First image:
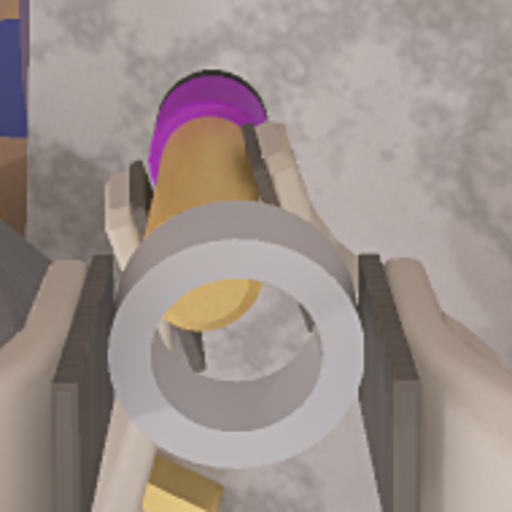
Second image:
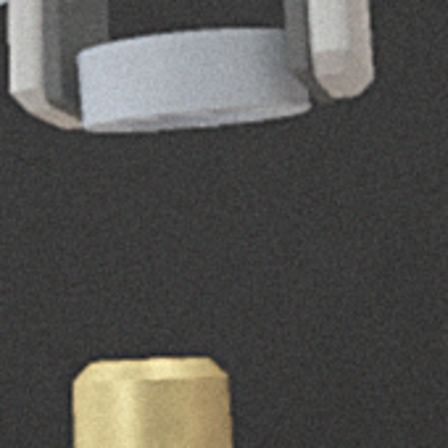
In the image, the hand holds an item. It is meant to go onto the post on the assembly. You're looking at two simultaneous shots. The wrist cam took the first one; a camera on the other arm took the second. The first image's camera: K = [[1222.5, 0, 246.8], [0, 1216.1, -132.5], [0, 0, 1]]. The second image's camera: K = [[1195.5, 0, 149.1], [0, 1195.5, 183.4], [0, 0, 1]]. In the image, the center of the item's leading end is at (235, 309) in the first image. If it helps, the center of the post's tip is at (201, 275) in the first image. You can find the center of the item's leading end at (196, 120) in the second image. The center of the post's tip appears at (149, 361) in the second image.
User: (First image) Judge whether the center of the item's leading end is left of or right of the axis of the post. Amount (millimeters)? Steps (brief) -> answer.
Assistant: Leading end at (235, 309), post at (201, 275)
Gap along the axis ≈ 28.5 mm
Pushed straight on, it lands at (235, 223)
Its miss has a component of 32.6 px right
Scale that way ≈ 7.37 px/mm
Offset = 32.6 / 7.37 = 4.4 mm
So: 4.4 mm right
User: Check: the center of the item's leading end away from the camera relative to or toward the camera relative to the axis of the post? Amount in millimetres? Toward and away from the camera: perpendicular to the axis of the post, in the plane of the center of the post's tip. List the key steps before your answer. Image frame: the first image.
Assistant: The first image: leading end at (235, 309), post at (201, 275)
The second image: leading end at (196, 120), post at (149, 361)
Let g be the gap along the axis, d the offset away from the first image's camera, and s the offset to the right in the first image
s ≈ 4.4 mm
In the first image it looks 3.4 mm out along the axis: 0.36 g + 0.93 d - 0.03 s = 3.4
In the second image it looks 28.4 mm out along the axis: 1.0 g + 0.02 d + 0.01 s = 28.4
Solving: g = 28.5 mm, d = -7.2 mm
So: 7.2 mm toward
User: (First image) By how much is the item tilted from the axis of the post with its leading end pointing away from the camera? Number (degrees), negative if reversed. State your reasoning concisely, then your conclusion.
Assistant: Leading end at (235, 309)
10 mm back along its center line: (236, 363)
If it were straight, that would be at (236, 348)
The difference has a component of 14.8 px away from the camera
At about 9.37 px/mm, that's 14.8 / 9.37 = 1.6 mm
Its tail end leans asin(1.6 / 10) = 9° that way, so its leading end points toward the camera
So: -9
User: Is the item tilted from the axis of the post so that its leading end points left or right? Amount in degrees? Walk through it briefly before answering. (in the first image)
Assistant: Leading end at (235, 309)
10 mm back along its center line: (236, 363)
If it were straight, that would be at (236, 348)
The difference has a component of 1.3 px right
At about 9.6 px/mm, that's 1.3 / 9.6 = 0.1 mm
Its tail end leans asin(0.1 / 10) = 1° that way, so its leading end points left
So: 1° left
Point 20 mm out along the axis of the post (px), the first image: (196, 339)
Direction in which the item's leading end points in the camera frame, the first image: [-0.02, -0.20, 0.98]
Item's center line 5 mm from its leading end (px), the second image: (192, 78)
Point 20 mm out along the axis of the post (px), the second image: (142, 185)
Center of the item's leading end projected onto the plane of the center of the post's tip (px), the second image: (208, 359)
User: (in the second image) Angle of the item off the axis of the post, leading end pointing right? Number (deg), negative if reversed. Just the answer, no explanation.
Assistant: 2
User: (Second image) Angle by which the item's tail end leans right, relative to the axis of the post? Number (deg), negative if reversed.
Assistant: -2
